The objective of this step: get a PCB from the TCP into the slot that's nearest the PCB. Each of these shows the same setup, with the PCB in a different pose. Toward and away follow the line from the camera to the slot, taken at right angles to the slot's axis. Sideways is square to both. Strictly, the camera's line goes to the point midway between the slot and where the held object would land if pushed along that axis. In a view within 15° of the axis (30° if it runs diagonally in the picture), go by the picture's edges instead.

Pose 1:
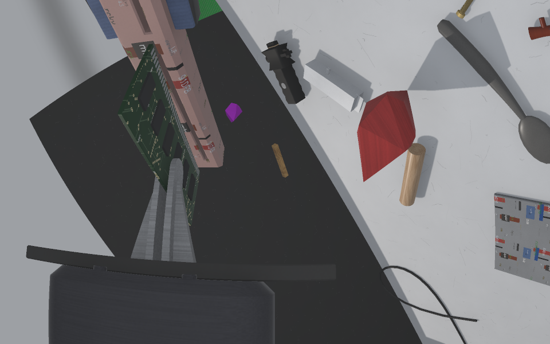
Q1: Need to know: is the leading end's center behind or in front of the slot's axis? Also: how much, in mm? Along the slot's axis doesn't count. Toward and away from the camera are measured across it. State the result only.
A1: in front, 9.6 mm
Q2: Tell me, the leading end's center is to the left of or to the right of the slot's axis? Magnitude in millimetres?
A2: left, 3.4 mm
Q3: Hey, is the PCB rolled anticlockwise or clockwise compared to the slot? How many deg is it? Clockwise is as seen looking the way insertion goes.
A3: clockwise, 1°
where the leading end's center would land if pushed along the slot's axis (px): x=182, y=107

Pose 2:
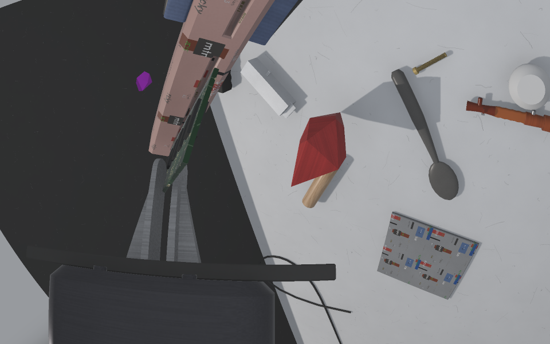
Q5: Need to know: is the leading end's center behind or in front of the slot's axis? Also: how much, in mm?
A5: in front, 7.9 mm
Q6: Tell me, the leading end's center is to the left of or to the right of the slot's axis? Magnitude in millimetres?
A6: right, 0.1 mm
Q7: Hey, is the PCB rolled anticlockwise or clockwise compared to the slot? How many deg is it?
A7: clockwise, 1°
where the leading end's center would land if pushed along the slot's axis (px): x=189, y=107

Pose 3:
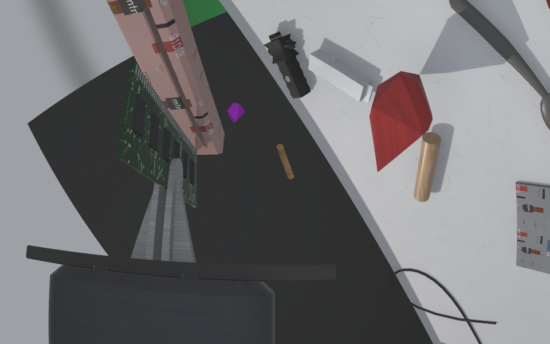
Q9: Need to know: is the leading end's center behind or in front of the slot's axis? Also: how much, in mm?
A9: behind, 7.9 mm
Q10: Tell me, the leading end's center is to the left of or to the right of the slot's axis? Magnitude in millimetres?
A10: left, 1.0 mm
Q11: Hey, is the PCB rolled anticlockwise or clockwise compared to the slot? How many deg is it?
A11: clockwise, 2°
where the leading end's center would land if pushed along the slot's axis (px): x=175, y=102

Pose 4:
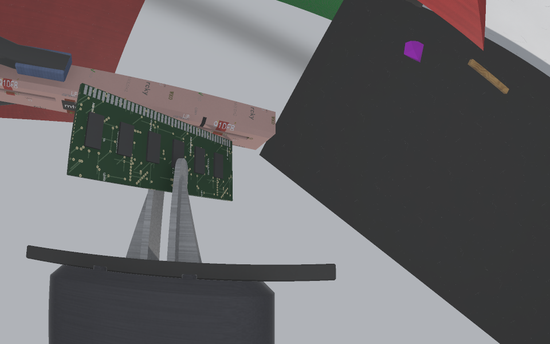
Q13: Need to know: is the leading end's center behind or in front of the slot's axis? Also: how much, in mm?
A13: in front, 16.2 mm
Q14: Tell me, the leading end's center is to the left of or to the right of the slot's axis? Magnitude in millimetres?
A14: right, 2.9 mm
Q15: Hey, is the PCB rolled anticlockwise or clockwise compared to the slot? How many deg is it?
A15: clockwise, 32°
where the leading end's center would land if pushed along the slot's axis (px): x=172, y=105
